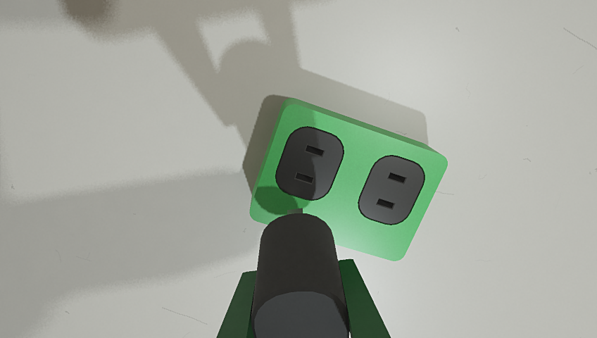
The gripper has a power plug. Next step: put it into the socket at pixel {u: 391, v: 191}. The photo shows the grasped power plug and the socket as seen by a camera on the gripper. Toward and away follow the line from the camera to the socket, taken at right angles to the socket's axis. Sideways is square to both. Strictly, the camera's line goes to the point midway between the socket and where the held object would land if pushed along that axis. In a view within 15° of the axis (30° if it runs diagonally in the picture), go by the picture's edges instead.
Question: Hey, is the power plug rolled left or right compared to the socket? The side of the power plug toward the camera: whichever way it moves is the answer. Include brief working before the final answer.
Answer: Across its tip, its midline runs from (289, 224) to (304, 222)
Matched to the socket, that would run from (290, 221) to (304, 225)
So it's rolled about 28° left
=> left
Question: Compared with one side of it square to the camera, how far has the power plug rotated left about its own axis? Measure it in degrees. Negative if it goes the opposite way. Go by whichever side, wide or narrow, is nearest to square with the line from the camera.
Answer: 6
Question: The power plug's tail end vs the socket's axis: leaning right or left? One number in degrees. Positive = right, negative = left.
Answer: -5
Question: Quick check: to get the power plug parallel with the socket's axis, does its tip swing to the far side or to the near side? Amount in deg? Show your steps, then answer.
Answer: Tip at (297, 223)
50 mm back along its center line: (300, 311)
If it were straight, that would be at (307, 297)
The difference has a component of 11.8 px to the far side
At about 2.88 px/mm, that's 11.8 / 2.88 = 4.1 mm
Its tail end leans asin(4.1 / 50) = 5° that way, so its tip points to the near side
=> 5 deg to the far side
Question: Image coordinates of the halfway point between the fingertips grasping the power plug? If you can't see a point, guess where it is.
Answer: (298, 271)
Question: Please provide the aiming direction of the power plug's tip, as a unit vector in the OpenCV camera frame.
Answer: [-0.02, -0.40, 0.91]
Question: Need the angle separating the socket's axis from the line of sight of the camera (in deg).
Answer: 27
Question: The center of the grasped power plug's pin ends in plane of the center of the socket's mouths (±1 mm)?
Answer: no
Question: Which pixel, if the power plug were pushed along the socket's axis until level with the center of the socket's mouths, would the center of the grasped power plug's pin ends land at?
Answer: (296, 215)
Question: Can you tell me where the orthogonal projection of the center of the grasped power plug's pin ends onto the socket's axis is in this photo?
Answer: (397, 198)
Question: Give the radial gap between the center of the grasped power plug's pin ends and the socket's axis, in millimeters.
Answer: 42.9
